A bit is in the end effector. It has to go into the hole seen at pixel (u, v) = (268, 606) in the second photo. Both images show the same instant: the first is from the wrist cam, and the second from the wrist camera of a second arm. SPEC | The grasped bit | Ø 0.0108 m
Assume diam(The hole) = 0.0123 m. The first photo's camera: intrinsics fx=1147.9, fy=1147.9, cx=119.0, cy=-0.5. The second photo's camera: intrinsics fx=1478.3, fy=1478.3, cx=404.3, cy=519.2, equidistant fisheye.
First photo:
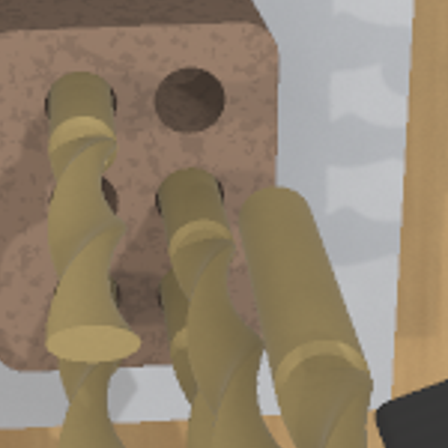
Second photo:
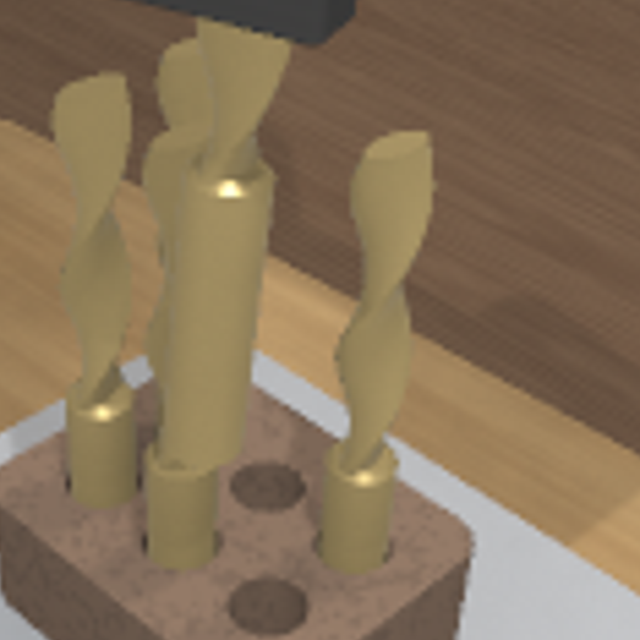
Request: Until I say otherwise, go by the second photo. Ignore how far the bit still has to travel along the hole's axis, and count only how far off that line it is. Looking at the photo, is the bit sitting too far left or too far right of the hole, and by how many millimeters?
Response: Too far left, 10 mm
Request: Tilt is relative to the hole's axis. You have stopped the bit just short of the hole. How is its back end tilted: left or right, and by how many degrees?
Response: Right, 3°
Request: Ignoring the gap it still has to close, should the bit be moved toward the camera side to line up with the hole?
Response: No
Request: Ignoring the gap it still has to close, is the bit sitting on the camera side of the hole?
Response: Yes
